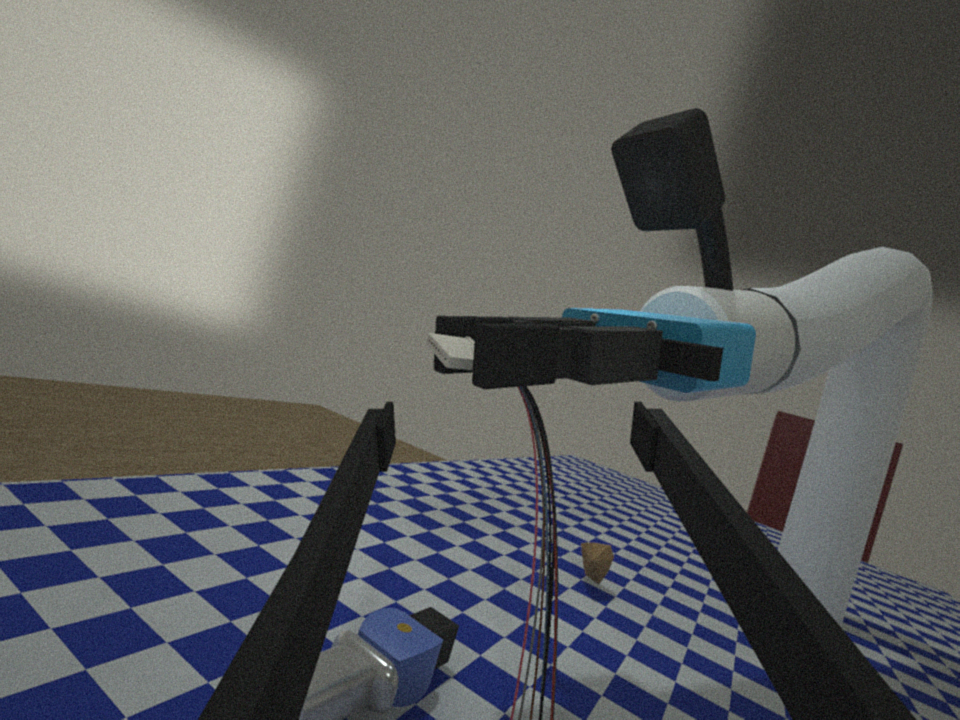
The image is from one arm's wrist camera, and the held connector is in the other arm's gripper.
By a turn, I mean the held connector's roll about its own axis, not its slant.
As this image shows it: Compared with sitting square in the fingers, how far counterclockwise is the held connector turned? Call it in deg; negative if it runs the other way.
-19
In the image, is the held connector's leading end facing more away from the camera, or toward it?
Toward
